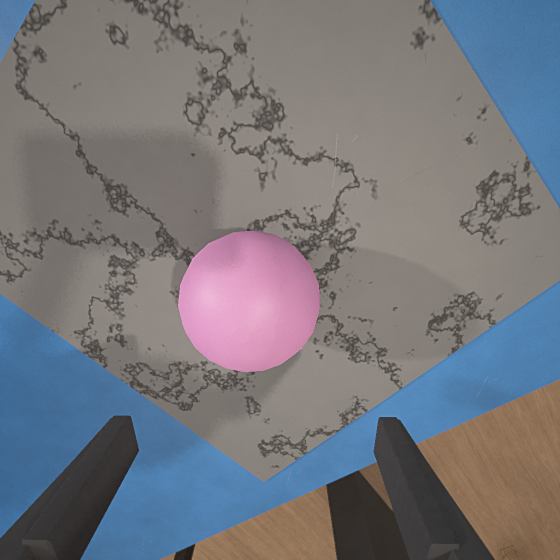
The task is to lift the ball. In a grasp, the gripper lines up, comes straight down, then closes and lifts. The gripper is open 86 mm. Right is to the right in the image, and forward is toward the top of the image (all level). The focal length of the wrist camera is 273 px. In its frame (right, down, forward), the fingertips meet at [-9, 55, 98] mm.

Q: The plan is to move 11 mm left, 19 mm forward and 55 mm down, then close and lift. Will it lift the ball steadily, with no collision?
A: Yes

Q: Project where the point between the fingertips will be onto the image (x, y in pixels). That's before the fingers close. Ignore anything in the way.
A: [243, 315]
